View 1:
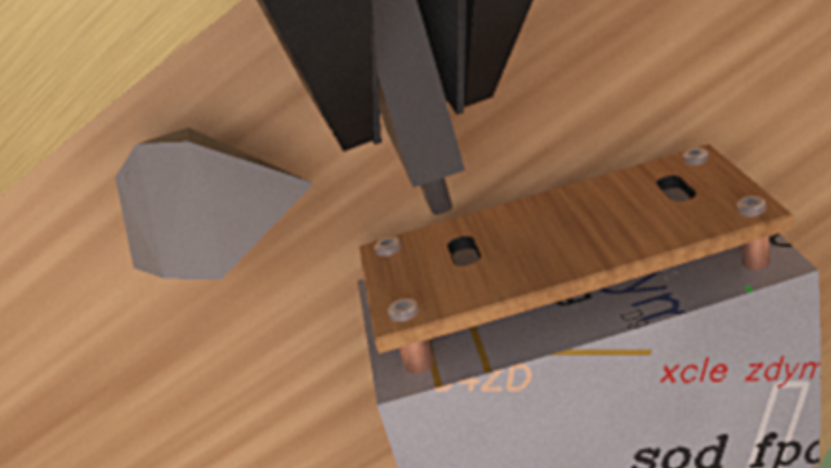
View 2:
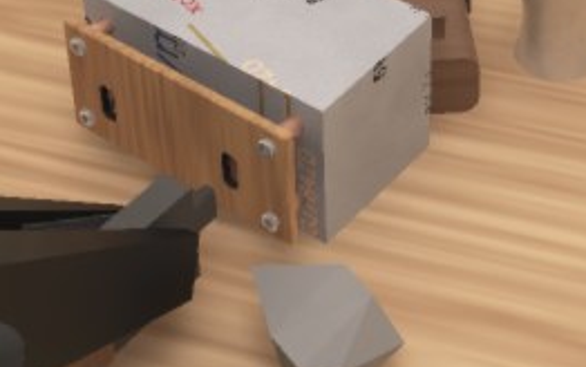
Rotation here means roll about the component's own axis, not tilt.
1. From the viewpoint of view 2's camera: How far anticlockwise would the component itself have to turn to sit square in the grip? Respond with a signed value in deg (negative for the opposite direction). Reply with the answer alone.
12.4
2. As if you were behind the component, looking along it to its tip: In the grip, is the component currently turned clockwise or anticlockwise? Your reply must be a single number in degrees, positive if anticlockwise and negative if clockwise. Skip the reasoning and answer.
-12.4
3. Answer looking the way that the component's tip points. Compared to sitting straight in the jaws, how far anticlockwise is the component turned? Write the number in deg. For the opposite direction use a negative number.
-12.4
